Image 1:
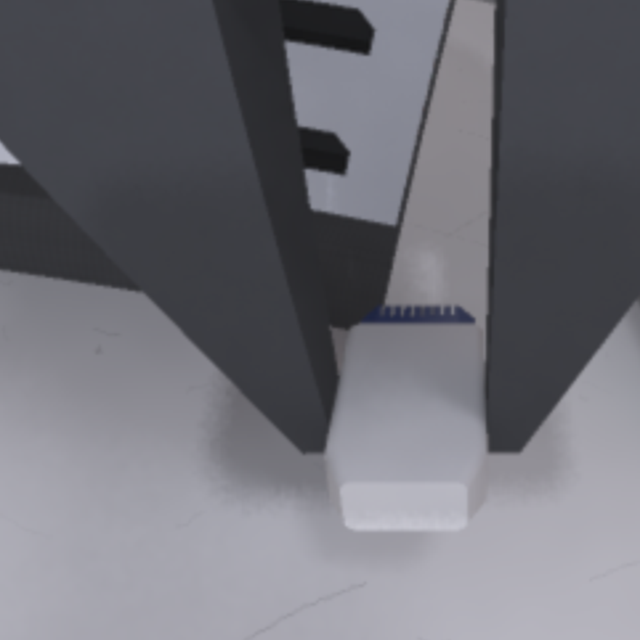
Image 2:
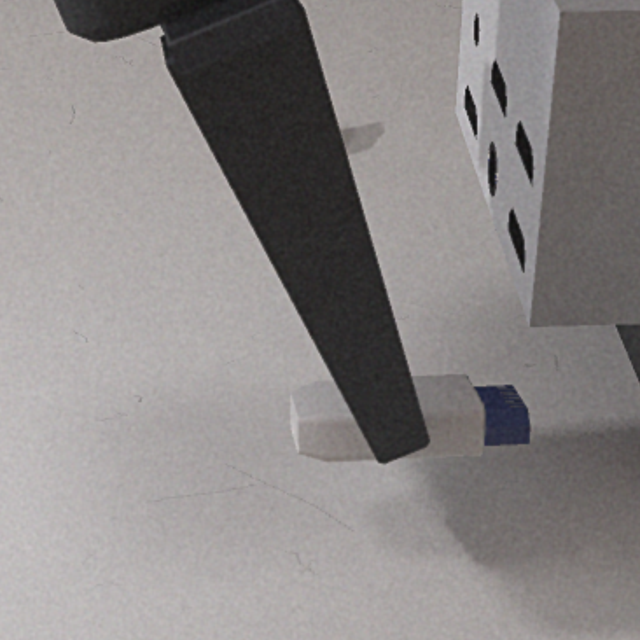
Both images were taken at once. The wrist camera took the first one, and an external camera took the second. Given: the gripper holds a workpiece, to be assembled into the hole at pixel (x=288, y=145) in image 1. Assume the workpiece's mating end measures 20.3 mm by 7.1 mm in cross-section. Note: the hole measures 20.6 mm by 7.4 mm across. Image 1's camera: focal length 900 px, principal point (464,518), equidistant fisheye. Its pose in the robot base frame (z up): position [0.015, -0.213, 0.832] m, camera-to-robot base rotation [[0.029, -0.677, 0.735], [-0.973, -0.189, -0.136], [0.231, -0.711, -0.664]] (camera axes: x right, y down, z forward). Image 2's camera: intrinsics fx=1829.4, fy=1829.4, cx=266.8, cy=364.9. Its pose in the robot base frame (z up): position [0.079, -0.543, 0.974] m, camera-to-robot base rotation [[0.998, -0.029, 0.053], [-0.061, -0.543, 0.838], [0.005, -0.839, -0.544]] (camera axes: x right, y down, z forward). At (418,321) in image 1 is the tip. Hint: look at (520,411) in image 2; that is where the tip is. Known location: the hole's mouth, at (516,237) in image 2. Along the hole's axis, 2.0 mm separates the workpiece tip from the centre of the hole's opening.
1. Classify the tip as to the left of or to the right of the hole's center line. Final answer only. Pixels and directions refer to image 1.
Right
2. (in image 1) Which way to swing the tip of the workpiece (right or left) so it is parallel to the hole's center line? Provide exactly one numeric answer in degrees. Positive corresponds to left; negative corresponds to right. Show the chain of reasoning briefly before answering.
Tip at (418,321)
30 mm back along its center line: (410,421)
If it were straight, that would be at (405,420)
The difference has a component of 5.9 px right
At about 6.54 px/mm, that's 5.9 / 6.54 = 0.9 mm
Its rear end leans asin(0.9 / 30) = 2° that way, so its tip points left
So: -2
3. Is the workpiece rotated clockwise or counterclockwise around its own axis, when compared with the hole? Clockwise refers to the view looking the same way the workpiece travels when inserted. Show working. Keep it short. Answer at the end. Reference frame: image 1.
Across its tip, its midline runs from (362,322) to (475,321)
Matched to the hole, that would run from (362,310) to (474,332)
So it's rolled about 13° counterclockwise
So: Counterclockwise
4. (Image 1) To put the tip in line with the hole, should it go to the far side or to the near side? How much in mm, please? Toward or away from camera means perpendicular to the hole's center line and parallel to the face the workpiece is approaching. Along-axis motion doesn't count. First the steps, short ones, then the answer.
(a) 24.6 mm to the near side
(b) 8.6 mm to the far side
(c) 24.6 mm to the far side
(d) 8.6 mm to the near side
Image 1: tip at (418,321), hole at (288,145)
Image 2: tip at (520,411), hole at (516,237)
Let g be the gap along the axis, d the offset away from image 1's camera, and s the offset to the right in image 1
s ≈ 30.6 mm
In image 1 it looks 15.2 mm out along the axis: 0.38 g + 0.89 d - 0.24 s = 15.2
In image 2 it looks -0.1 mm out along the axis: 0.98 g + 0.11 d - 0.15 s = -0.1
Solving: g = 1.8 mm, d = 24.6 mm
So: a
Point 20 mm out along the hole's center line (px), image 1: (261,189)
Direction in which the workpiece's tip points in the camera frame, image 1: [0.00, -0.68, 0.73]
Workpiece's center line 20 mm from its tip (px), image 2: (428,415)
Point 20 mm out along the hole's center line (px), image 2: (427,239)
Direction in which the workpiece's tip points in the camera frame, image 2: [1.00, -0.05, 0.08]
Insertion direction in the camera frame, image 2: [1.00, -0.03, 0.05]
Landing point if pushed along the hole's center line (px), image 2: (529,411)
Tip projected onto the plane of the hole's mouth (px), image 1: (419,315)
